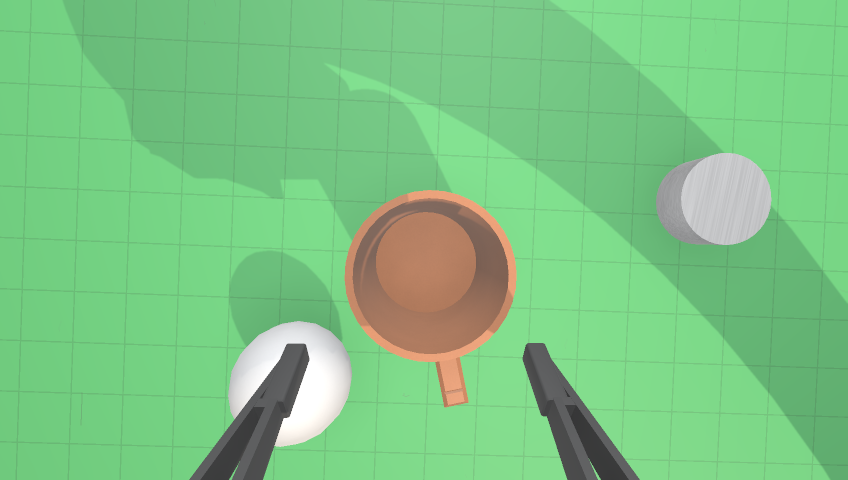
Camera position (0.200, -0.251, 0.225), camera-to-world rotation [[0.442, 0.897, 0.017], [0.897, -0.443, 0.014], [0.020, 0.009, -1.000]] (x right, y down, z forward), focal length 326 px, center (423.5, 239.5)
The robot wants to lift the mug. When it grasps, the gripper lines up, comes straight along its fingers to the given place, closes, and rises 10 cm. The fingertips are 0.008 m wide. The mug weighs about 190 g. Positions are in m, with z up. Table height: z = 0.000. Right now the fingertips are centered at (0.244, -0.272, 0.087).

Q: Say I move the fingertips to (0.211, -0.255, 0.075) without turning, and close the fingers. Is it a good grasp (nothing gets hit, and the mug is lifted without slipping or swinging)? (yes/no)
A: yes

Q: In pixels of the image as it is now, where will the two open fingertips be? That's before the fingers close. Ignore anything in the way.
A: (320, 260) and (518, 261)

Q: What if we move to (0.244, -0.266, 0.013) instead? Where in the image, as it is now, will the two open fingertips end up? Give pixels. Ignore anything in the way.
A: (356, 306) and (495, 306)

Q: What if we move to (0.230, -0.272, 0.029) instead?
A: (330, 296) and (482, 296)

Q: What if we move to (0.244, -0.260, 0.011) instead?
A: (364, 302) and (503, 302)

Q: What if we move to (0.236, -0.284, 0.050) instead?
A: (305, 325) and (475, 325)

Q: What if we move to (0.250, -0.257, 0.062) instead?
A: (359, 331) and (541, 331)

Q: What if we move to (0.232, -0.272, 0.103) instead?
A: (279, 338) and (523, 337)

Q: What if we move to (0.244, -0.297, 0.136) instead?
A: (164, 455) and (499, 453)

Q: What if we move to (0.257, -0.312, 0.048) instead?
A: (278, 380) and (446, 379)
